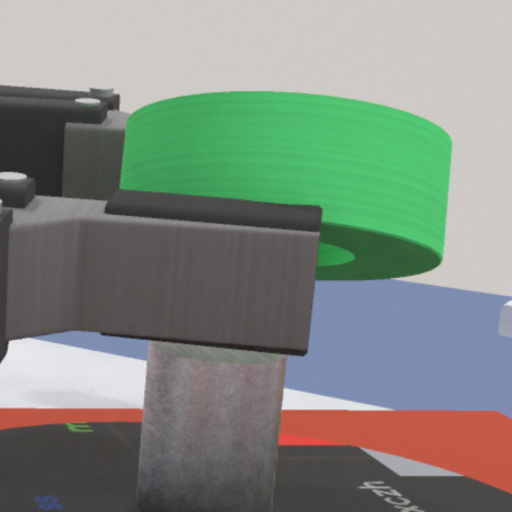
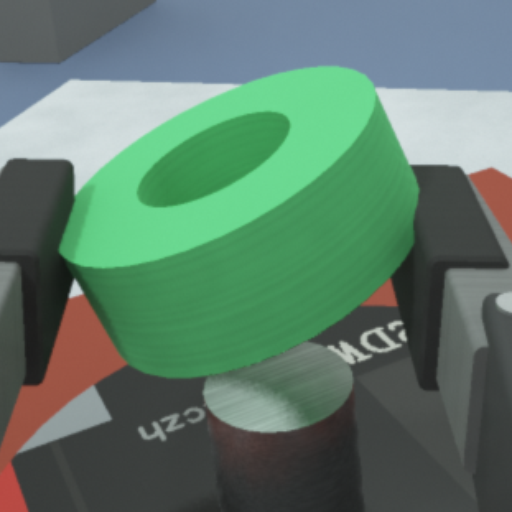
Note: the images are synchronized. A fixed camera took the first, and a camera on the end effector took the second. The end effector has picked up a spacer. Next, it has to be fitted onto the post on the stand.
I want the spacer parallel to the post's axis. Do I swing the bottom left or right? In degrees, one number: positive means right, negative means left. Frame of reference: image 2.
-19
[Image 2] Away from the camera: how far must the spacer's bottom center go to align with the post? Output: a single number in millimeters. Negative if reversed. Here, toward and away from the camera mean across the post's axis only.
-7.3
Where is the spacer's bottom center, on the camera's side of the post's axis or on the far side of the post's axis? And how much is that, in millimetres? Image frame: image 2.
Far side, 7.3 mm
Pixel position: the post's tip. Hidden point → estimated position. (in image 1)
[217, 347]
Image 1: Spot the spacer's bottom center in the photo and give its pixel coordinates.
[274, 251]
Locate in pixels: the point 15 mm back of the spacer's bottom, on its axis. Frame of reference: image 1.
[283, 156]
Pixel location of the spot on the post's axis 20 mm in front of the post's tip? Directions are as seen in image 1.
[228, 220]
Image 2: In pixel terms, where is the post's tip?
[278, 383]
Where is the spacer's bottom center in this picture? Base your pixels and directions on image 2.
[266, 259]
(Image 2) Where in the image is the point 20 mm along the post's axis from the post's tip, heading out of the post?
[263, 259]
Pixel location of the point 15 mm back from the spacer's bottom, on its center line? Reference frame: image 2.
[221, 174]
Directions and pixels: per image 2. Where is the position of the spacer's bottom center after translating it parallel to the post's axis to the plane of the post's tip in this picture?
[276, 353]
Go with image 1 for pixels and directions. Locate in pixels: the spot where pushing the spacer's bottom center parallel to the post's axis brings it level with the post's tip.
[264, 352]
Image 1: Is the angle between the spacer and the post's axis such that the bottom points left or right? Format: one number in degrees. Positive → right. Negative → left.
0
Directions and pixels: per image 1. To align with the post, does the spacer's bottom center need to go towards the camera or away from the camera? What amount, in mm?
Away, 0.4 mm
